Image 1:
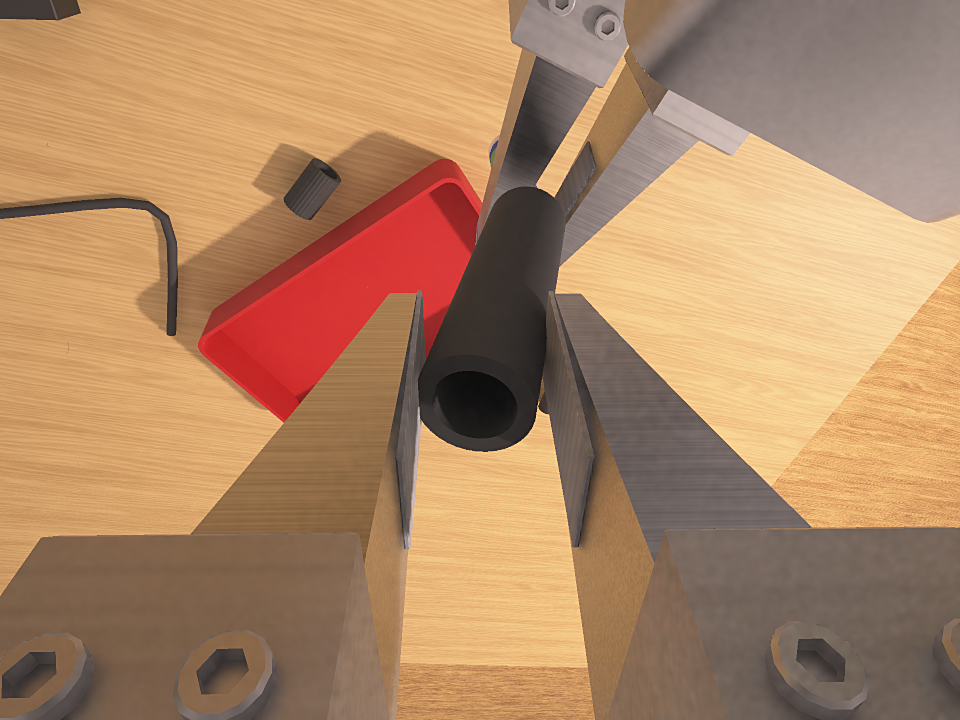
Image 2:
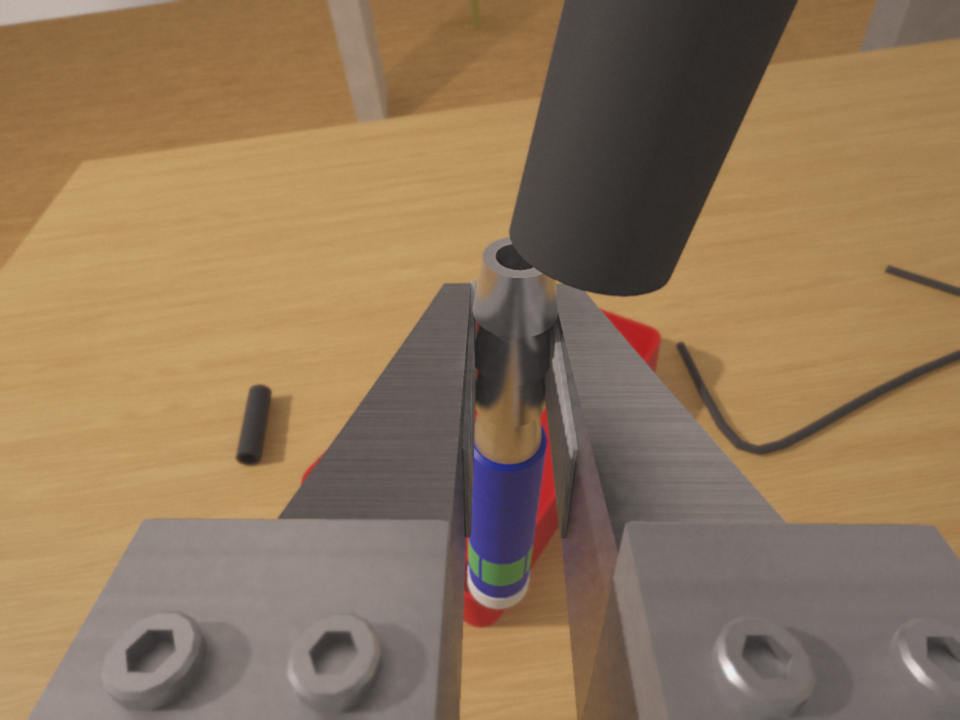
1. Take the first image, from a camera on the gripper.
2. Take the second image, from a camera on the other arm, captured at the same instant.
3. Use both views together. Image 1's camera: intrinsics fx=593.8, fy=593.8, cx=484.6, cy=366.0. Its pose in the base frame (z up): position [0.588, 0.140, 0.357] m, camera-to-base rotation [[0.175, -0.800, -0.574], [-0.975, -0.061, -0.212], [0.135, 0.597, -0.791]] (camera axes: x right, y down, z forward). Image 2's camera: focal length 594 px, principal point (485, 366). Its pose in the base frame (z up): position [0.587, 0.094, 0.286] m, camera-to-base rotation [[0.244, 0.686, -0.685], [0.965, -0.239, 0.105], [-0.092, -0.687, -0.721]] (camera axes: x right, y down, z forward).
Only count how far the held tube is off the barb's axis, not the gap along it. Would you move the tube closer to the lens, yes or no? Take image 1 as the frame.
No

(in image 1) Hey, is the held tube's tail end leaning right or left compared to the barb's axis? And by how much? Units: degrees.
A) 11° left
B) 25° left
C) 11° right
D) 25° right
A

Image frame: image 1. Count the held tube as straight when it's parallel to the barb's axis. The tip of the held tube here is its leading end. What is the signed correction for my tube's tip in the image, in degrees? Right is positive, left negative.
-11°
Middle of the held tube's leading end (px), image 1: (527, 223)
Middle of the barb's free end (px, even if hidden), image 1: (528, 258)
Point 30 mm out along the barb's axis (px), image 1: (544, 338)
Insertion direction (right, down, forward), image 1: [-0.03, -0.59, 0.81]
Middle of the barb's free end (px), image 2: (518, 256)
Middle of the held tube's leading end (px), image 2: (589, 251)
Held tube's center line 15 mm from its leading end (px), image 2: (654, 62)
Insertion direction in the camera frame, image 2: [-0.01, 0.71, 0.71]
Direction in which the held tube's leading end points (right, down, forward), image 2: [-0.19, 0.75, 0.63]
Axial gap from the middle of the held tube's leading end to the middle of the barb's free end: 7 mm
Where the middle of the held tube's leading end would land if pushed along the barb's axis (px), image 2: (579, 310)
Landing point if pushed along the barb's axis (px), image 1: (524, 210)
